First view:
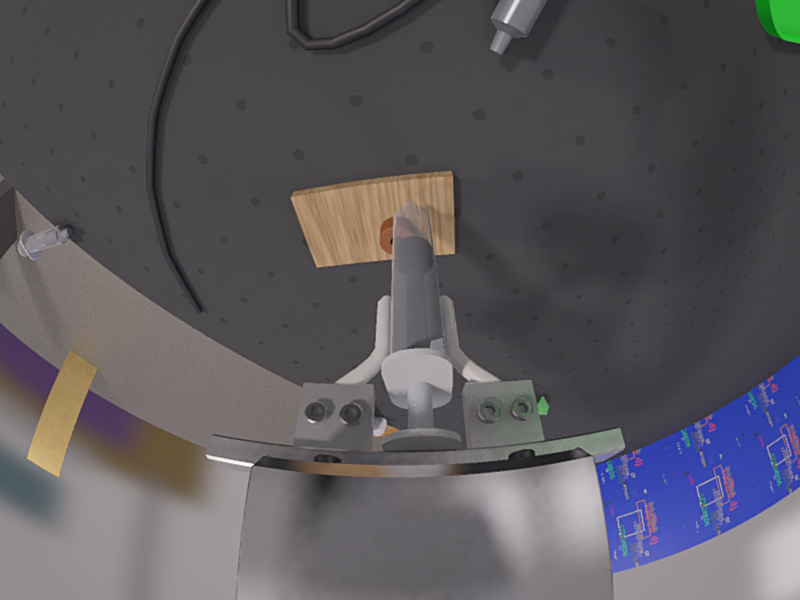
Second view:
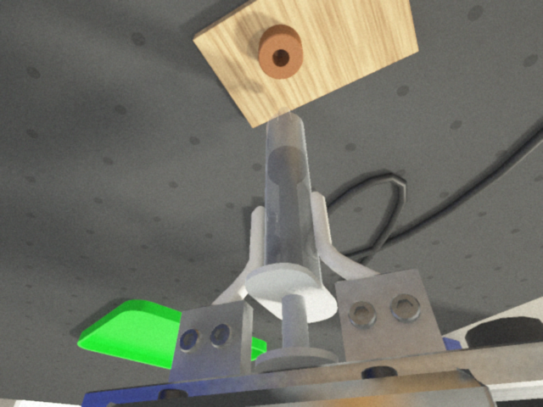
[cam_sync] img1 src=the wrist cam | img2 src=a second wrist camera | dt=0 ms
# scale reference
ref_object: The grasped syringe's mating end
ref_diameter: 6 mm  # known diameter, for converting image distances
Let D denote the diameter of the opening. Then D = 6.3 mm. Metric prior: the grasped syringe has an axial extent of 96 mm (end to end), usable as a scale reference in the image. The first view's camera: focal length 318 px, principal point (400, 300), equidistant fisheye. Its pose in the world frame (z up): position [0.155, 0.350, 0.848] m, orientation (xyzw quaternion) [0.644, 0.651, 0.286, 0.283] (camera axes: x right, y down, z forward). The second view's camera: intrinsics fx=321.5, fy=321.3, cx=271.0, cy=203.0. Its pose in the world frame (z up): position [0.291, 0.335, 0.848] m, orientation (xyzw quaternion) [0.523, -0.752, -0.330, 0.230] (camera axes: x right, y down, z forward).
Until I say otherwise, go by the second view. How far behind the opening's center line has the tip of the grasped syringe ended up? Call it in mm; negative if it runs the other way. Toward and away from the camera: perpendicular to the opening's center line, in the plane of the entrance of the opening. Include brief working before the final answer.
The second view: leading end at (284, 111), opening at (280, 58)
The first view: leading end at (410, 205), opening at (397, 242)
Let g be the gap along the axis, d the offset away from the second view's camera, and s the offset to the right in the second view
s ≈ 0.3 mm
In the second view it looks 19.9 mm out along the axis: 0.39 g + 0.92 d = 19.9
In the first view it looks -15.5 mm out along the axis: 0.6 g - 0.77 d - 0.22 s = -15.5
Solving: g = 1.3 mm, d = 21.1 mm
Answer: 21.1
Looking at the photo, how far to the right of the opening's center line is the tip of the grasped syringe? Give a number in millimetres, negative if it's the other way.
0.3
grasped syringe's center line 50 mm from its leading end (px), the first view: (415, 291)
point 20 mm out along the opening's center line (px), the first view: (396, 271)
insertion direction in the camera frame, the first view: [0.00, -0.74, 0.68]
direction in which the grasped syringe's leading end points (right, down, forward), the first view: [0.00, -0.74, 0.68]
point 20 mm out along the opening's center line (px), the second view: (282, 85)
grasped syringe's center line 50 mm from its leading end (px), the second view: (288, 202)
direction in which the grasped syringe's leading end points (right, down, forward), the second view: [0.00, -0.74, 0.68]
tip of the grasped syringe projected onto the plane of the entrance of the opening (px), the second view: (284, 110)
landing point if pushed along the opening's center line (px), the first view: (410, 203)
